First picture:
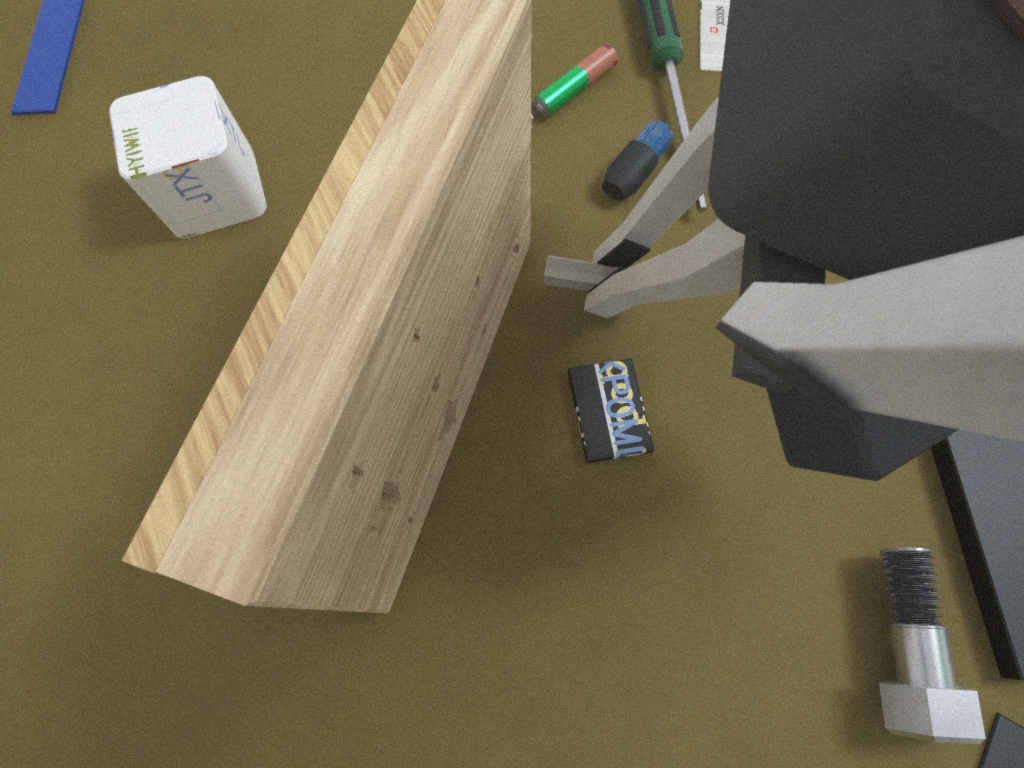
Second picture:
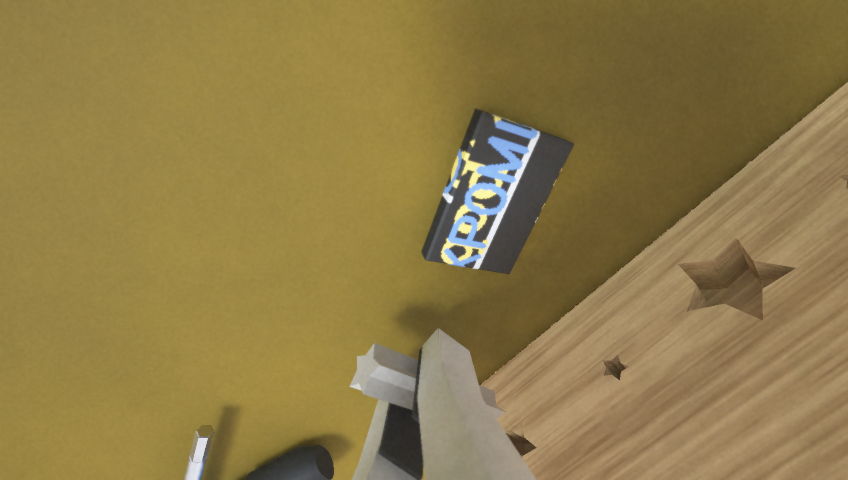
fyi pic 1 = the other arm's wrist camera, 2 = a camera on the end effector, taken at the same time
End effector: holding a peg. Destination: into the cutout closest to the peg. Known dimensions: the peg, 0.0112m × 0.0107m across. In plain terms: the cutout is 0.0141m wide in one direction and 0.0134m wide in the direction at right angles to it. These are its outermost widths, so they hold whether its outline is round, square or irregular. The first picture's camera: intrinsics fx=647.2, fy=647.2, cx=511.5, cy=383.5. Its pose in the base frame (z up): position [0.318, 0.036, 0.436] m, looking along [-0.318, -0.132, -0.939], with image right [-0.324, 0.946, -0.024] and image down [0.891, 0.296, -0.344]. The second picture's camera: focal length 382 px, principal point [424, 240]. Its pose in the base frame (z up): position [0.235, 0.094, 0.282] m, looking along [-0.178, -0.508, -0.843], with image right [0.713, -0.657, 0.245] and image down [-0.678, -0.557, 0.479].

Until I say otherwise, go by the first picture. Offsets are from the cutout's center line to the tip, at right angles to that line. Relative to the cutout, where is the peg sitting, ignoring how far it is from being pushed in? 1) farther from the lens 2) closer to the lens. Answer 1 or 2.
1
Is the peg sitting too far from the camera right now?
Yes
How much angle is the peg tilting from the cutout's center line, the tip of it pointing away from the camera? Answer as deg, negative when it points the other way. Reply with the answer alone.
-3
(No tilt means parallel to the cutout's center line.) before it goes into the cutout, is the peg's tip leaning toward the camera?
yes
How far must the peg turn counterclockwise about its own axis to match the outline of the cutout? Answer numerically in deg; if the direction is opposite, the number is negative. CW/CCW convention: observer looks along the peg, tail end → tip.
-2
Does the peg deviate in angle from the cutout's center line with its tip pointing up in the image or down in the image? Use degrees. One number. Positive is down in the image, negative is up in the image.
7
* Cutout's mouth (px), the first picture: [516, 248]
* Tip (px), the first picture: [545, 268]
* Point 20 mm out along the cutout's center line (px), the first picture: [567, 262]
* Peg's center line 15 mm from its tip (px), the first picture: [585, 275]
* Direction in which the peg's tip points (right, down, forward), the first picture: [-0.98, -0.17, 0.10]
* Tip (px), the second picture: [488, 412]
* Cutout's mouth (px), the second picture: [513, 445]
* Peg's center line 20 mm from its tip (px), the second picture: [435, 393]
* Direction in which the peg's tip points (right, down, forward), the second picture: [0.74, 0.46, 0.49]
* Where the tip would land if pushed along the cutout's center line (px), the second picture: [513, 427]
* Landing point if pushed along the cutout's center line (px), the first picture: [514, 259]
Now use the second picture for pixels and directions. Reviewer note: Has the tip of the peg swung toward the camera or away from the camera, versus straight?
The tip has swung 4° toward the camera.
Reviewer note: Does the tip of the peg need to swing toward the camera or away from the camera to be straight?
The tip needs to swing 4° away from the camera.
